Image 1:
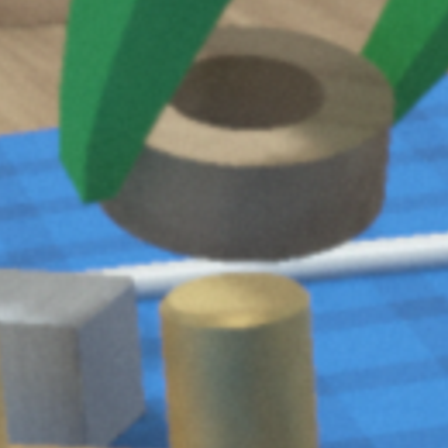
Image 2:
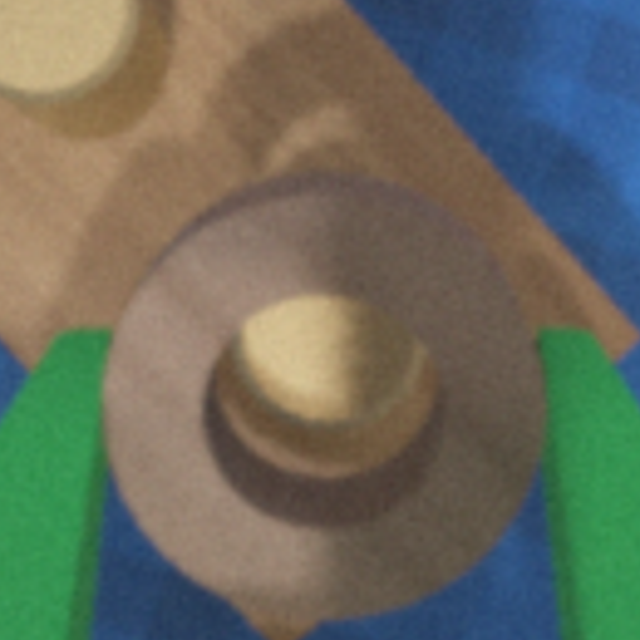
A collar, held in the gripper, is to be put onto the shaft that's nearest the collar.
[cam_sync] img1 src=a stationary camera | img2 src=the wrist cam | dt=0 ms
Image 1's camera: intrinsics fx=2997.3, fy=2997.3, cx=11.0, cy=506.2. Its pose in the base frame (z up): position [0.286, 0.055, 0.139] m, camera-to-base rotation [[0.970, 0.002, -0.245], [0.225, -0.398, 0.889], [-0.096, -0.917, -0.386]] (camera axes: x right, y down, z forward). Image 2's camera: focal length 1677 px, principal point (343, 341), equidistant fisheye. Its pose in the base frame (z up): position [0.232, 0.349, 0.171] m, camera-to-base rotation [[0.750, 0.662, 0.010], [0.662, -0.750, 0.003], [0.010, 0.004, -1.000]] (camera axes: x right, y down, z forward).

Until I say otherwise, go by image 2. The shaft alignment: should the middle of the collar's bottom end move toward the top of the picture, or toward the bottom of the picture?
up
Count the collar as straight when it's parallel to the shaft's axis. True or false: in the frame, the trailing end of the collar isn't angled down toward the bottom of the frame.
False
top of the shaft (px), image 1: (233, 293)
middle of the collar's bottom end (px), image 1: (238, 190)
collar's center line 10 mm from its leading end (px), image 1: (243, 103)
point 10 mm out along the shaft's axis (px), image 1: (227, 202)
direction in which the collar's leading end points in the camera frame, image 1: [-0.01, 0.81, 0.58]
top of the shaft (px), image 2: (329, 333)
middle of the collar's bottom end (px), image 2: (326, 371)
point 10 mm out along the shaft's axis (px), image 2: (329, 333)
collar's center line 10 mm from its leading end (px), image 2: (324, 410)
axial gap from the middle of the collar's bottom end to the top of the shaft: 12 mm
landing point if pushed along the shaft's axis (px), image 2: (326, 368)
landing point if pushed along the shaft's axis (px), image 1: (246, 300)
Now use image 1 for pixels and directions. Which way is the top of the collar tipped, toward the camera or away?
toward
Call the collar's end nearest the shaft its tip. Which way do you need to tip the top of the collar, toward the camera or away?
away
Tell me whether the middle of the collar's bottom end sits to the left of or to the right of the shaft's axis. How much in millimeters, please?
right, 1 mm
